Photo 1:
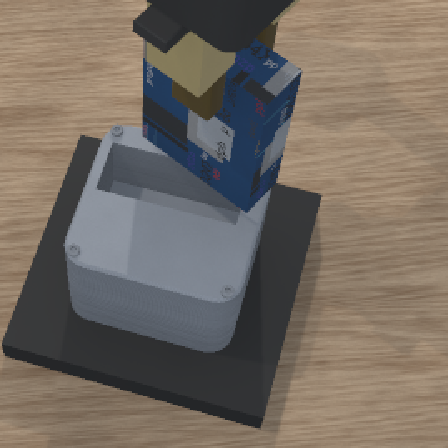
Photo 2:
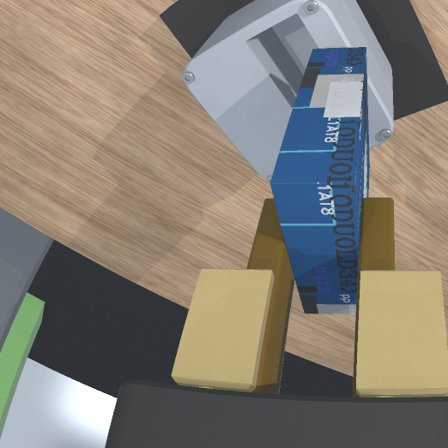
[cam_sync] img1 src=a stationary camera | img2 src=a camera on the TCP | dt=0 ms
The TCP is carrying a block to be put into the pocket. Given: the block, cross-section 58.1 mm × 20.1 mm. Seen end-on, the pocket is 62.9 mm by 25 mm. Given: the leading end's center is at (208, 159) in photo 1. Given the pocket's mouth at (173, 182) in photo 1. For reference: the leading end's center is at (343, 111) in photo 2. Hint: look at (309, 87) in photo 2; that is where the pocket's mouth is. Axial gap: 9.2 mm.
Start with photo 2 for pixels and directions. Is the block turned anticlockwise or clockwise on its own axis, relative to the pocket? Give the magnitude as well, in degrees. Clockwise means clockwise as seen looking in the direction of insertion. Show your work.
Across its leading end, its midline runs from (319, 112) to (368, 111)
Matched to the pocket, that would run from (322, 120) to (365, 102)
So it's rolled about 25° clockwise
So: clockwise, 25°
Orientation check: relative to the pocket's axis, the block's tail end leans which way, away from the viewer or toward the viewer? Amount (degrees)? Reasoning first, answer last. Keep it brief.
Leading end at (343, 111)
50 mm back along its center line: (332, 193)
If it were straight, that would be at (332, 193)
The difference has a component of 0.0 px away from the viewer
At about 2.25 px/mm, that's 0.0 / 2.25 = 0.0 mm
Its tail end leans asin(0.0 / 50) = 0° that way
So: 0°
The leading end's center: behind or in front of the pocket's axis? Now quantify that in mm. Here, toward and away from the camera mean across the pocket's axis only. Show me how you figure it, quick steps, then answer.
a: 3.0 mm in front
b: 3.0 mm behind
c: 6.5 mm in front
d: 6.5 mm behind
Photo 2: leading end at (343, 111), pocket at (309, 87)
Photo 1: leading end at (208, 159), pocket at (173, 182)
Let g be the gap along the axis, d the offset away from photo 2's camera, and s the offset to the right in photo 2
s ≈ 15.9 mm
In photo 2 it looks 6.1 mm out along the axis: 0.5 g + 0.86 d - 0.07 s = 6.1
In photo 1 it looks 11.0 mm out along the axis: 0.52 g - 0.68 d + 0.52 s = 11.0
Solving: g = 9.2 mm, d = 3.0 mm
So: b
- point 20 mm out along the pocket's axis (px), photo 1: (174, 157)
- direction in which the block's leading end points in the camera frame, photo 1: [0.03, 0.43, 0.90]
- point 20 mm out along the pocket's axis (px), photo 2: (302, 112)
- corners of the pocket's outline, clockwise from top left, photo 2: (245, 41), (297, 13), (369, 131), (321, 150)
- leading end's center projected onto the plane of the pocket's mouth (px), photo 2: (345, 100)
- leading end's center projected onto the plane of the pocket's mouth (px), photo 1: (207, 170)
